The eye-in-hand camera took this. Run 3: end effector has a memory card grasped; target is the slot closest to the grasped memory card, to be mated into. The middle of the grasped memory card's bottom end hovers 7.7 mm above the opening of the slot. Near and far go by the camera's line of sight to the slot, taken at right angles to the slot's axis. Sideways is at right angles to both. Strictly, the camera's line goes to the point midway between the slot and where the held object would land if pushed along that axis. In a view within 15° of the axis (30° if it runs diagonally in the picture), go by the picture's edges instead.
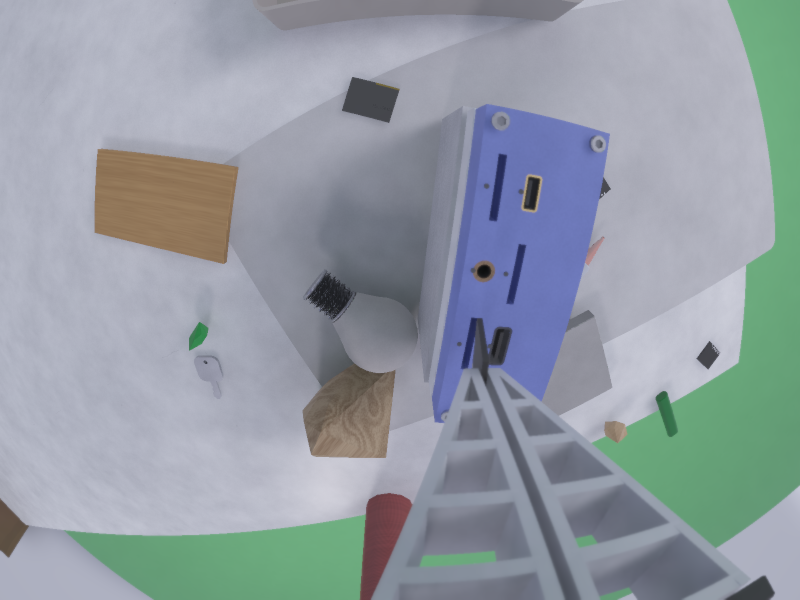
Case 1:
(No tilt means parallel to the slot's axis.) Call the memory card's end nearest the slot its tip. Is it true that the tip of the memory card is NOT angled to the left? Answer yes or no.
yes
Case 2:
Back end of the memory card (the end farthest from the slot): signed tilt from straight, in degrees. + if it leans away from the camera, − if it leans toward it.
-4°
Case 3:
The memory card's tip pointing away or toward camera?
away
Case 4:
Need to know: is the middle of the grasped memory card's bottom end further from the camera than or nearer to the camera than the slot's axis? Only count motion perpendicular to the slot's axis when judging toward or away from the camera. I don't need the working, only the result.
nearer
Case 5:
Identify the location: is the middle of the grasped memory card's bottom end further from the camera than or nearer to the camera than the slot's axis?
nearer
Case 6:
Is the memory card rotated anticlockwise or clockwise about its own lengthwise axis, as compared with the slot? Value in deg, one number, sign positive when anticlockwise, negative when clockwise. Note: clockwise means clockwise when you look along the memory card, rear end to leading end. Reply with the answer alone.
6
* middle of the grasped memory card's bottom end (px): (476, 345)
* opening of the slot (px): (469, 344)
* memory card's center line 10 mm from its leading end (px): (478, 358)
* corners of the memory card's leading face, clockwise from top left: (477, 317), (482, 317), (476, 370), (471, 370)
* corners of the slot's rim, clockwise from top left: (471, 317), (478, 318), (467, 369), (460, 369)
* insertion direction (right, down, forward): [0.00, -0.41, 0.91]
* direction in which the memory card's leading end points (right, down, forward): [0.13, -0.39, 0.91]
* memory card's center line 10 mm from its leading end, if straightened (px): (481, 358)
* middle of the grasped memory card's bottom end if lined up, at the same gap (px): (472, 354)
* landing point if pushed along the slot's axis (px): (473, 335)
